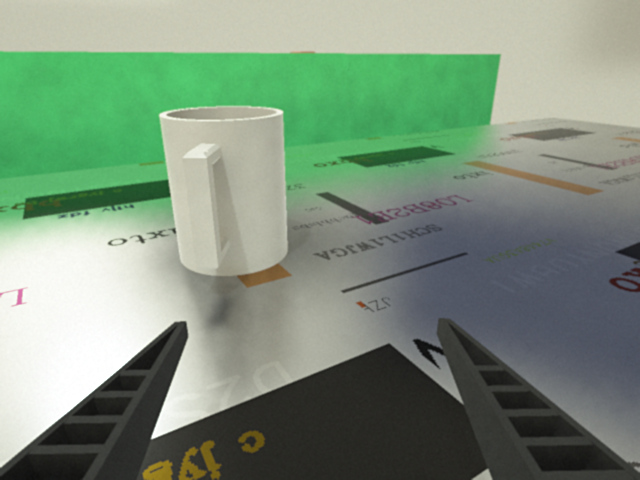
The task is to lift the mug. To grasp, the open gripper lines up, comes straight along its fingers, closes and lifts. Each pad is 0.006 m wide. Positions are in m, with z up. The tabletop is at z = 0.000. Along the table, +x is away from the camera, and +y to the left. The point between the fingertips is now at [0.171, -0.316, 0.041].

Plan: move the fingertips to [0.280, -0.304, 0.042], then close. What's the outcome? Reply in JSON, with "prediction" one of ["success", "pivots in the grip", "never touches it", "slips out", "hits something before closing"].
{"prediction": "hits something before closing"}

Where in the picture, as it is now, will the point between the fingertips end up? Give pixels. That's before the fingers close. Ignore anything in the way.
[296, 215]
